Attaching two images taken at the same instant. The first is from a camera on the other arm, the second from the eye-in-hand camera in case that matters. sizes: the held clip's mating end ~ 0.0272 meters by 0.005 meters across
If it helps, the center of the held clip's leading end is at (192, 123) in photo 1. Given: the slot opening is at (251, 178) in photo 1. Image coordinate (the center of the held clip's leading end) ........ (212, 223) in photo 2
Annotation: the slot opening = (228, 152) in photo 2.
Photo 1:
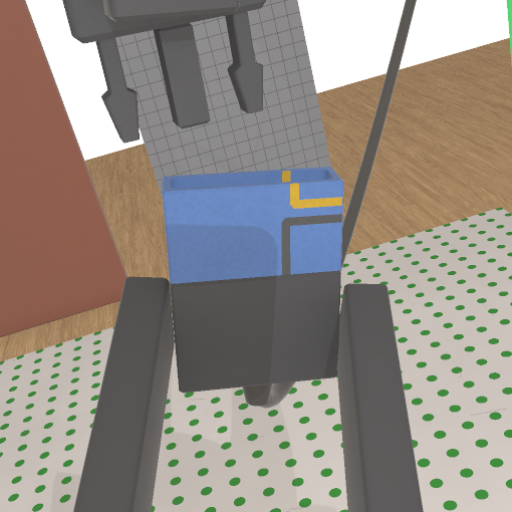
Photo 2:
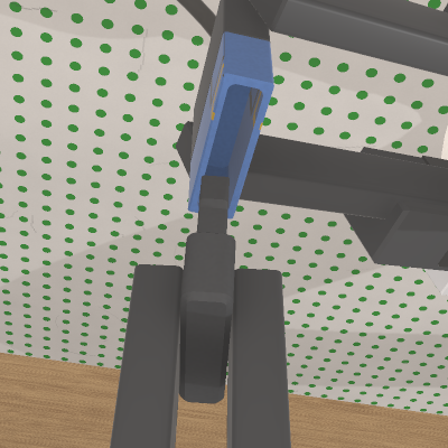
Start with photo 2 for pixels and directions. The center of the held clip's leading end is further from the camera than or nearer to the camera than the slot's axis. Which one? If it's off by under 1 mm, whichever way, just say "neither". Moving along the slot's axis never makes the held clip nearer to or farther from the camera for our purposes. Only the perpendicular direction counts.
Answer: further
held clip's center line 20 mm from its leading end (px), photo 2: (207, 306)
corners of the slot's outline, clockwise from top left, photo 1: (169, 177), (326, 168), (334, 178), (170, 189)

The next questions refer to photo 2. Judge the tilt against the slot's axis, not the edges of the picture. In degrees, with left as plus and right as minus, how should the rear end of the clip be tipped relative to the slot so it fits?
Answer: -2°

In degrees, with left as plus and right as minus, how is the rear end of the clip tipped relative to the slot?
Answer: +2°
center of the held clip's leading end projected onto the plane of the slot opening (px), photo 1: (195, 180)

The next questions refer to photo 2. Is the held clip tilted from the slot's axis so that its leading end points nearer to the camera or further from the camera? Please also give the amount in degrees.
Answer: 8° nearer
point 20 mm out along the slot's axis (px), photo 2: (228, 216)
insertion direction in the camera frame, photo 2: [0.01, -0.67, 0.74]
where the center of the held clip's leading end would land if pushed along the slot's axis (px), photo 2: (213, 192)
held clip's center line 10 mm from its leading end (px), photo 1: (179, 63)

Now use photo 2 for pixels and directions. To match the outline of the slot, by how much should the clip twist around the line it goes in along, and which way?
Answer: Clockwise, 10°.
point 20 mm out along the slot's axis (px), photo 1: (248, 61)
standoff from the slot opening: 0.010 m

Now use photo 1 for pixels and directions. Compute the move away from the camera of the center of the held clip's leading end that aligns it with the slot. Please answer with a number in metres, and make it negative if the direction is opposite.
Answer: 0.000
